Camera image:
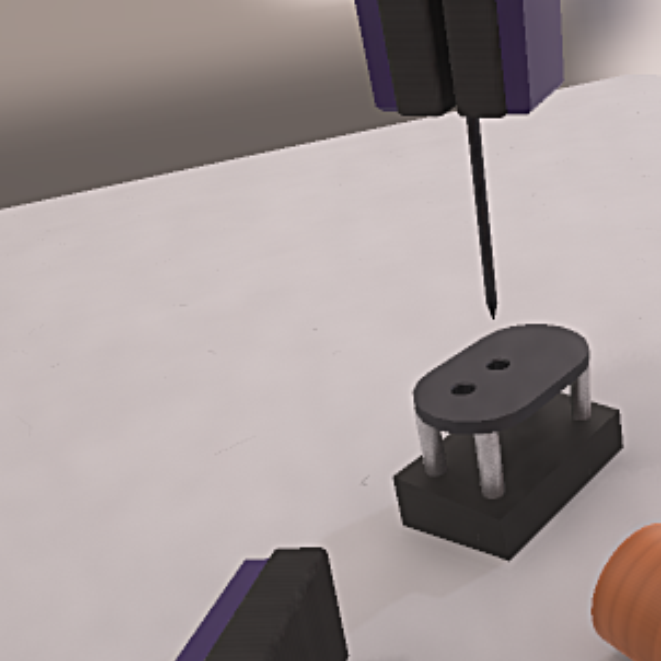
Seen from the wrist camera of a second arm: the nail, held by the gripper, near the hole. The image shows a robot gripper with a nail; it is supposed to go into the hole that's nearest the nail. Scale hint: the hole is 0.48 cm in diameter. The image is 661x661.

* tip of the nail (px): (493, 319)
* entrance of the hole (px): (497, 364)
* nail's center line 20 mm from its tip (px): (483, 226)
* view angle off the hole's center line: 62°
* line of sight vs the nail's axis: 65°
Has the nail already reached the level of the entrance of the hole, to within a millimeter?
no
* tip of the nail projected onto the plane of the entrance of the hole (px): (498, 364)
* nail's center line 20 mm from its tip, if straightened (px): (483, 226)
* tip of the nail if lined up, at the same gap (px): (493, 319)
